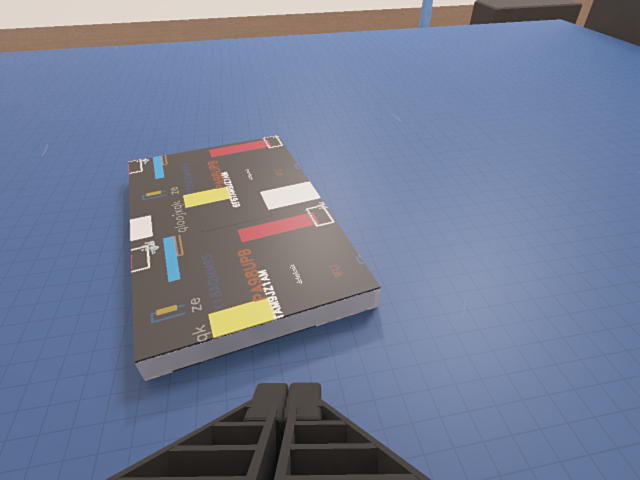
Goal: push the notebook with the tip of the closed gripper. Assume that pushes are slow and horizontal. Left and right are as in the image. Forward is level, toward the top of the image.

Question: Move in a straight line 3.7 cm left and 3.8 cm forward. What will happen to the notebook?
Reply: It slides, and turns clockwise by about 10° (seen from above).
